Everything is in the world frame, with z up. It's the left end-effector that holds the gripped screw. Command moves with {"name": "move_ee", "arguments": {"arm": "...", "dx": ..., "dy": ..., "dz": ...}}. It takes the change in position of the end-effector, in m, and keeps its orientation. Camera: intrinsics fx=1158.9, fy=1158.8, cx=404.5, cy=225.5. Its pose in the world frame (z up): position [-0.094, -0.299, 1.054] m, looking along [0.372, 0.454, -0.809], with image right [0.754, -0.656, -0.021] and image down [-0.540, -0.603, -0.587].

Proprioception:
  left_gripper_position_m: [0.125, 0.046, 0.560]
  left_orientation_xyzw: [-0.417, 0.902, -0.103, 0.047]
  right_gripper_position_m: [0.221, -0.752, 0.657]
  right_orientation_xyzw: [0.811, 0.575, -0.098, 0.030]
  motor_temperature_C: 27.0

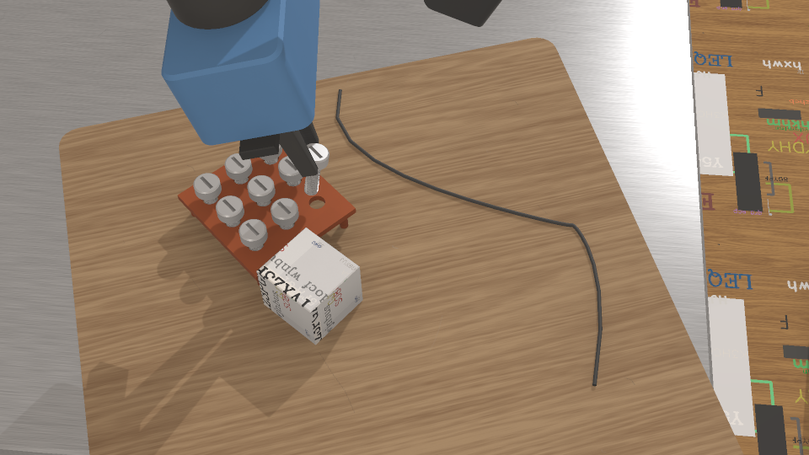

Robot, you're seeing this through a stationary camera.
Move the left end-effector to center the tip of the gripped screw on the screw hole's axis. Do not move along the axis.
{"name": "move_ee", "arguments": {"arm": "left", "dx": 0.002, "dy": -0.002, "dz": 0.000}}
